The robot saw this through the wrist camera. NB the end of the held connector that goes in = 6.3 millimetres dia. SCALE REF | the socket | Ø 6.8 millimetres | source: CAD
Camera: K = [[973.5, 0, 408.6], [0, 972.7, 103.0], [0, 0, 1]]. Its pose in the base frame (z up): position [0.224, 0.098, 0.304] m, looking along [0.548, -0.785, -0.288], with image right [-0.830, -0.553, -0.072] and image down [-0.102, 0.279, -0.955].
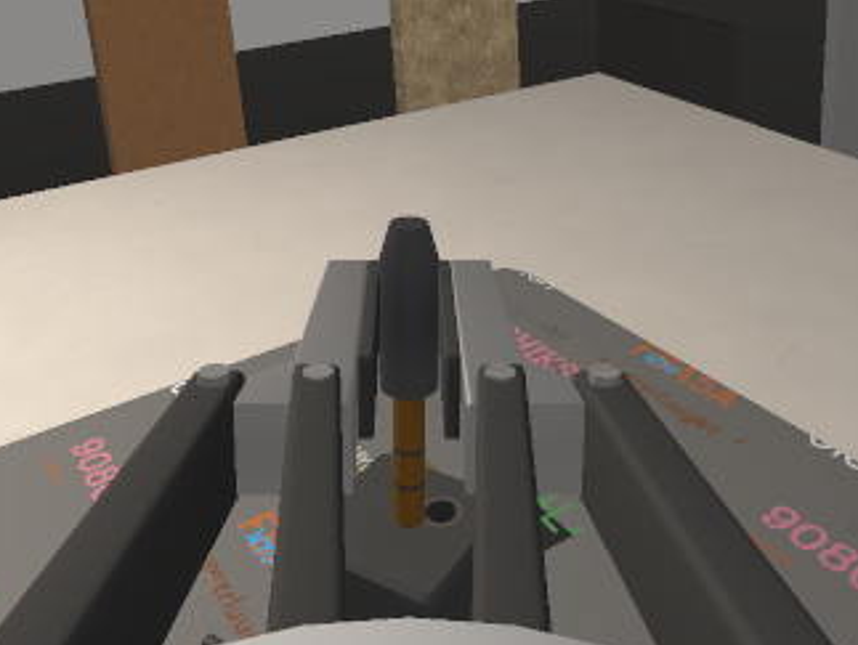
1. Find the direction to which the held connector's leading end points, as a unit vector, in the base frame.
[0.01, 0.11, -0.99]
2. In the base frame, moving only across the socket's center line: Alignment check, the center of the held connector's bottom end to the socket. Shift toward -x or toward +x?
-x
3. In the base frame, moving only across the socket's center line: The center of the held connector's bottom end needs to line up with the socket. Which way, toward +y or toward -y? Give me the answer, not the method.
-y
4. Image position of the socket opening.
[441, 511]
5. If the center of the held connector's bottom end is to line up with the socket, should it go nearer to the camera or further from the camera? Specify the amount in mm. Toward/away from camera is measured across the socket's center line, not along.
further, 4 mm
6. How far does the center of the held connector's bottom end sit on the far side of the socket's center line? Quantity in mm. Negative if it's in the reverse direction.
-4
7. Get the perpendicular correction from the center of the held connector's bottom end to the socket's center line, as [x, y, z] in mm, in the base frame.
[-3.0, -7.3, 0.0]
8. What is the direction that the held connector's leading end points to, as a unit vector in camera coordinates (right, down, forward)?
[0.00, 0.98, 0.21]
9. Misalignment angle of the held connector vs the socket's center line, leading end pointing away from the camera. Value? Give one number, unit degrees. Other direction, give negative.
-5
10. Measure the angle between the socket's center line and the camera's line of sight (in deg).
50 degrees
